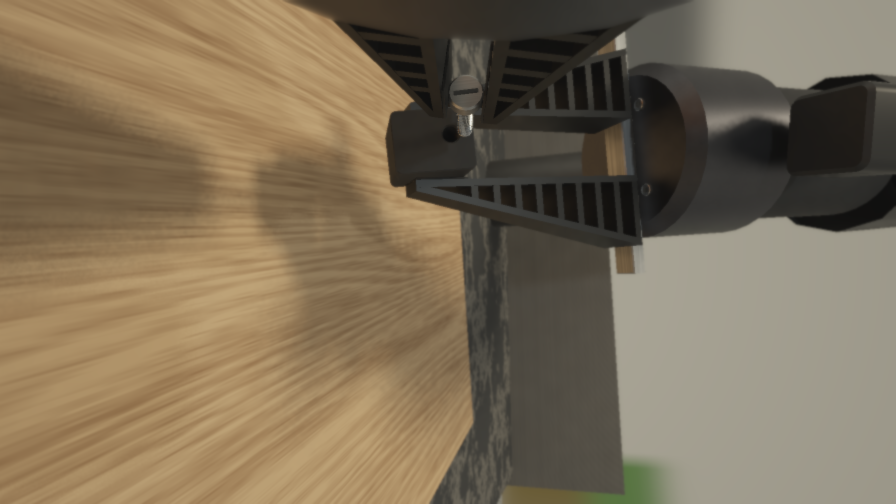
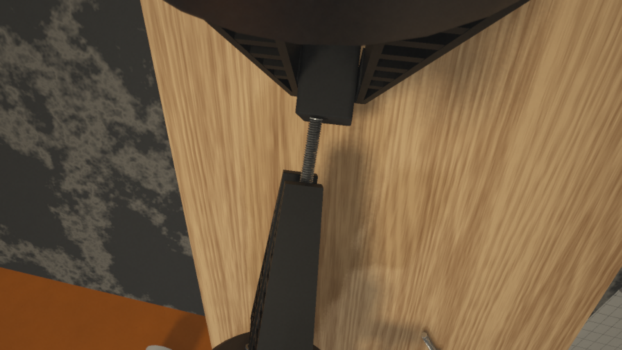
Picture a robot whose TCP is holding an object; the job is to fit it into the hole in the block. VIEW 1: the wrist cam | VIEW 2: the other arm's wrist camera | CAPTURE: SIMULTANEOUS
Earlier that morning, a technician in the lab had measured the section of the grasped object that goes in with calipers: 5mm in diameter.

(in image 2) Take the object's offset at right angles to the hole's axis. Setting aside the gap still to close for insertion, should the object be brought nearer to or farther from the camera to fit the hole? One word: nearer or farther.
farther
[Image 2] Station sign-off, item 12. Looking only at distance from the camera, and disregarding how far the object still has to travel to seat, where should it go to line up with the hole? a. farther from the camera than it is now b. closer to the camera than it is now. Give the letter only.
a
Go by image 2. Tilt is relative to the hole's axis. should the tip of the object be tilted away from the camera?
yes
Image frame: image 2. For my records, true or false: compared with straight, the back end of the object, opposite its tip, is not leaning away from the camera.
False
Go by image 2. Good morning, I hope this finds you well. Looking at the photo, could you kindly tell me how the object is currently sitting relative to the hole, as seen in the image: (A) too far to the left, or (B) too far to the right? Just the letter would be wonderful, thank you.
A
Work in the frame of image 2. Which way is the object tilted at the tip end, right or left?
Right
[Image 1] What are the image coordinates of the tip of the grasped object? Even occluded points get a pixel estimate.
(464, 129)
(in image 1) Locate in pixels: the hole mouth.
(450, 134)
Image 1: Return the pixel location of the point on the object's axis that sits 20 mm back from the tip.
(465, 106)
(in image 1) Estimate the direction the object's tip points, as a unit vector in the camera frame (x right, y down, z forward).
[0.02, 0.07, 1.00]
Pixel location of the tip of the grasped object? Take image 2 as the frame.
(316, 117)
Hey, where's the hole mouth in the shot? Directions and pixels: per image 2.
(320, 118)
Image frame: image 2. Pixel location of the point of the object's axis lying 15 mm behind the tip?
(309, 158)
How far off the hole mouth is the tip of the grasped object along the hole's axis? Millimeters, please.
0.6 mm
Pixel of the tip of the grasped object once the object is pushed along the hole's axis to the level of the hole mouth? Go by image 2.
(316, 116)
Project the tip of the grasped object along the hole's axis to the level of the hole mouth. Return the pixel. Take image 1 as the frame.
(464, 130)
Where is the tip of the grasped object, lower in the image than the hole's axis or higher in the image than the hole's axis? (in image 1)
higher
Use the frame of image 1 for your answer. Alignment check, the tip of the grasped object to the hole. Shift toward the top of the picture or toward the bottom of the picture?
down
